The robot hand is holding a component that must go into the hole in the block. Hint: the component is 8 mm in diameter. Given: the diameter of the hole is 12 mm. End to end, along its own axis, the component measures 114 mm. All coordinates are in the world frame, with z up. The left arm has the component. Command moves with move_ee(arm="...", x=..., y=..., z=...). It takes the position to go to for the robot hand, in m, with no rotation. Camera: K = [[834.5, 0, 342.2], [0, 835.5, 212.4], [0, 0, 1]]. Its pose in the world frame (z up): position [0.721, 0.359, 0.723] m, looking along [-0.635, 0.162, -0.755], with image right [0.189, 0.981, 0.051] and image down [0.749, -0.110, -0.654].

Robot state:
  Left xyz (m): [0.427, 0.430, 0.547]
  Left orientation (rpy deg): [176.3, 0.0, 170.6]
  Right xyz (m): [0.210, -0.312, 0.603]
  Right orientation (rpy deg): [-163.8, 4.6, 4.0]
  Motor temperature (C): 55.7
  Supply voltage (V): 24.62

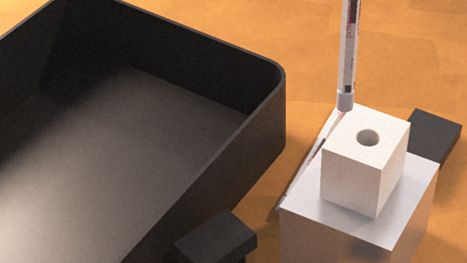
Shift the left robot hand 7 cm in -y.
move_ee(arm="left", x=0.427, y=0.360, z=0.547)
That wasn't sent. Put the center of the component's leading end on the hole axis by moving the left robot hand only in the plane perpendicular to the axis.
move_ee(arm="left", x=0.422, y=0.444, z=0.547)
